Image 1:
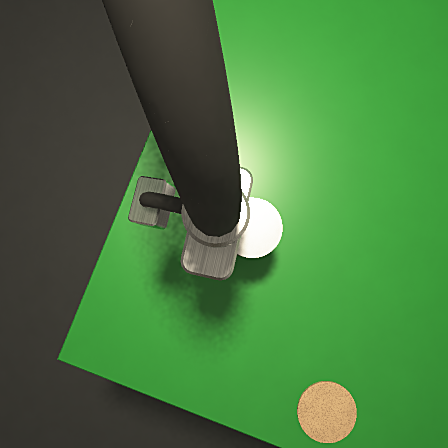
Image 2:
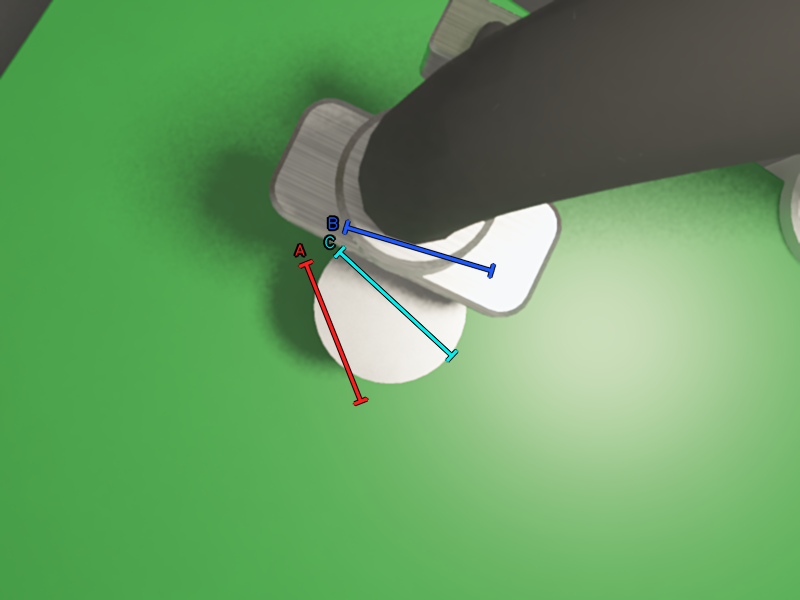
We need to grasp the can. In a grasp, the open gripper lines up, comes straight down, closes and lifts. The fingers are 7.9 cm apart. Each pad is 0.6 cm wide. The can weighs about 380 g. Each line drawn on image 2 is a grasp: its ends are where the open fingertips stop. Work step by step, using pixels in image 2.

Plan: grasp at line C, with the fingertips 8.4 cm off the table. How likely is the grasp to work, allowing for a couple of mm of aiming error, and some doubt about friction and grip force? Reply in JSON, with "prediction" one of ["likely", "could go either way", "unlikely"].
Open fingertips: (339, 252) and (451, 355)
Way in: clear.
The fingers overlap it by 2.6 cm from their tips.
Width at the pads: 7.3 cm
Once gripped, the pads press on it head-on.
Weight: about 380 g
Center of mass: (391, 307), 0.4 cm horizontally from the middle of where it's gripped
The pads can hold that.
Answer: {"prediction": "likely"}
